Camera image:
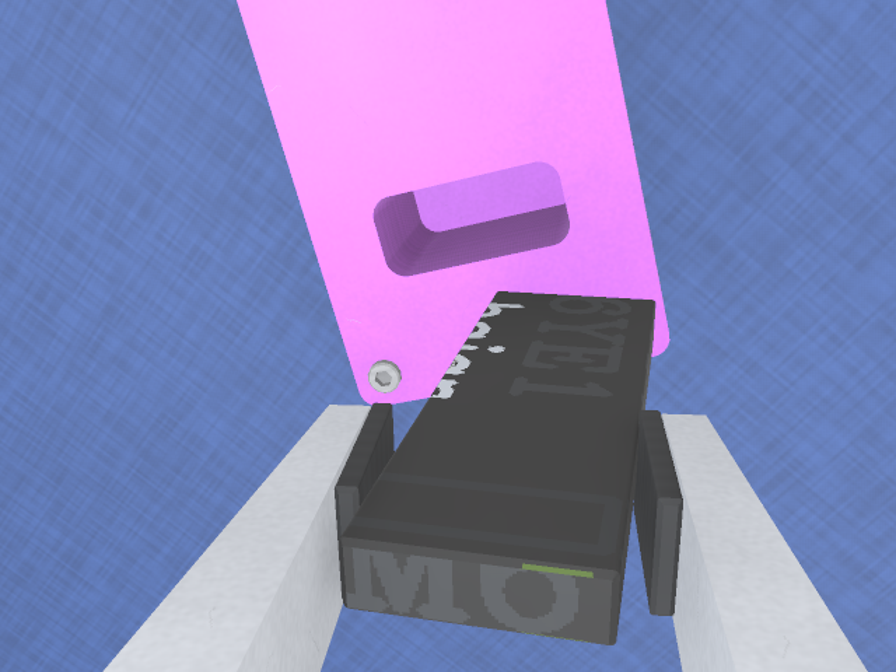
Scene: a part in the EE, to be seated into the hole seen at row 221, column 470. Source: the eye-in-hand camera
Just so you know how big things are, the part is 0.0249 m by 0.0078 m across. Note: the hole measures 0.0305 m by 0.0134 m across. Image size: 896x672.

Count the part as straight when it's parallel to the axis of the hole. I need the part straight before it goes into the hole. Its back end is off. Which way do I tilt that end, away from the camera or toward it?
Toward the camera.
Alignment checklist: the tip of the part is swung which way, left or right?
right
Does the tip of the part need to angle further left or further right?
Further left
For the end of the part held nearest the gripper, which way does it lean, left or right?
left
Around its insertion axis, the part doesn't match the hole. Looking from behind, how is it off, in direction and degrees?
Clockwise by 14°
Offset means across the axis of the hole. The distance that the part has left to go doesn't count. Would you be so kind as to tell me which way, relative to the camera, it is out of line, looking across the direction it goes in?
Away from the camera
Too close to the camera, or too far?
Too far.
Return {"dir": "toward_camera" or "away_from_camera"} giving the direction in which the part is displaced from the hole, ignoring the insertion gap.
{"dir": "away_from_camera"}
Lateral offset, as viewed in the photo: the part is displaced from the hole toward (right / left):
Right
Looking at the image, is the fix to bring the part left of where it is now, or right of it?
The fix is to bring it left.
